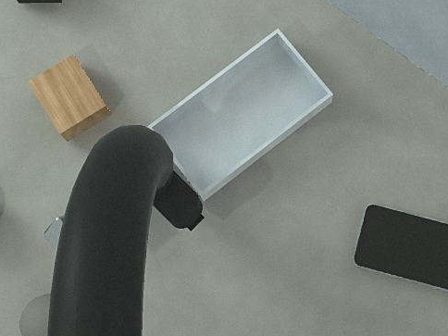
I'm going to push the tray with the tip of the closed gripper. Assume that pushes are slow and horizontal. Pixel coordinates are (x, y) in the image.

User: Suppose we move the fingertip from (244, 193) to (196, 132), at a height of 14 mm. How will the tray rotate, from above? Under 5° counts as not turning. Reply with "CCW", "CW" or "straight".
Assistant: CW
